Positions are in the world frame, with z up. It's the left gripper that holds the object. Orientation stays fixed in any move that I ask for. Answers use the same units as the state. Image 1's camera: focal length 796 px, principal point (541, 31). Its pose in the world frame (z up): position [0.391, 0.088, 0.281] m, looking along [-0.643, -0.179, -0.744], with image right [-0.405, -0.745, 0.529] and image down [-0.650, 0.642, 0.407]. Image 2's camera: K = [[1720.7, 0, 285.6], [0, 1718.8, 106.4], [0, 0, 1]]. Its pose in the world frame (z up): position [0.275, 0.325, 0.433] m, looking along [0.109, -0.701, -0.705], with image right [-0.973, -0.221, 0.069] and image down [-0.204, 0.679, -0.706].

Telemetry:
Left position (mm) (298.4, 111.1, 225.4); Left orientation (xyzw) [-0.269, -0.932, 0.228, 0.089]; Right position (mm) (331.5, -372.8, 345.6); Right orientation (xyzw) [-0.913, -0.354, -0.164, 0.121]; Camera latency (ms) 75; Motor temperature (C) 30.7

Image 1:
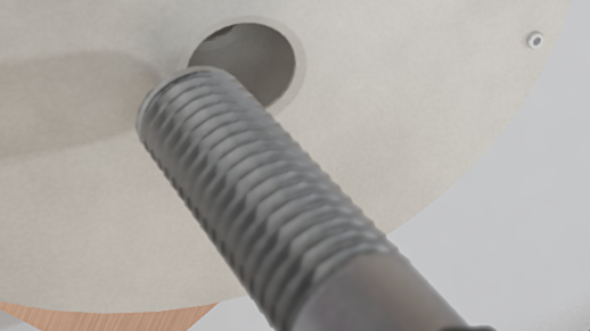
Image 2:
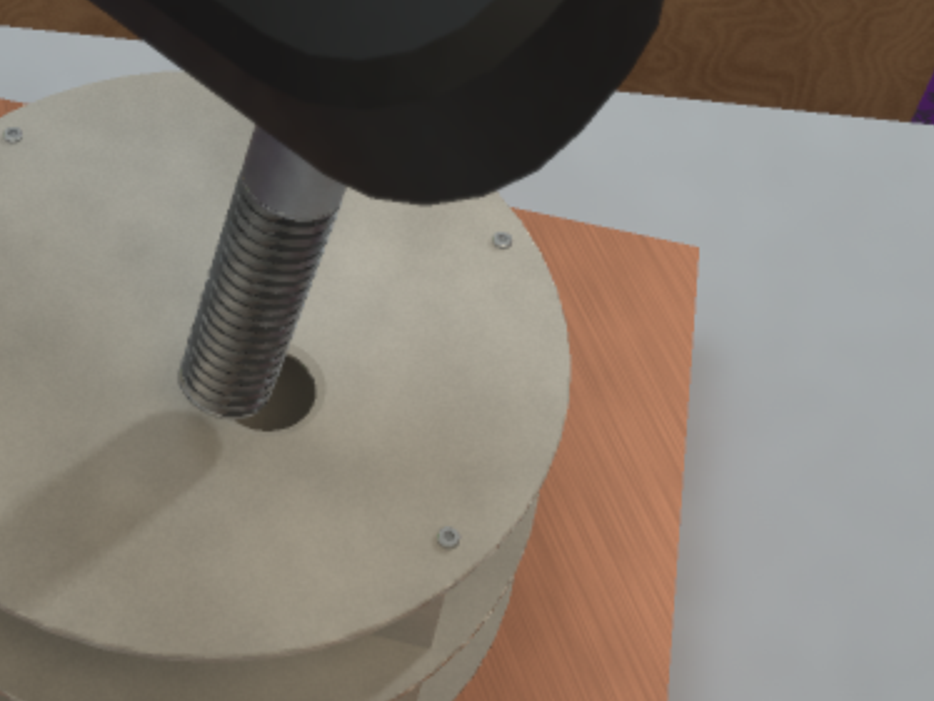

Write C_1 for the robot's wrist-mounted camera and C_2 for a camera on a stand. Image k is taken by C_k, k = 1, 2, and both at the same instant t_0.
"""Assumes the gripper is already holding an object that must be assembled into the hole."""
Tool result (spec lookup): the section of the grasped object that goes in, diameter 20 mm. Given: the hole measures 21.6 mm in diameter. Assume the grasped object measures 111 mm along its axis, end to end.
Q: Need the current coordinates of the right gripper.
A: (331.5, -372.8, 345.6)
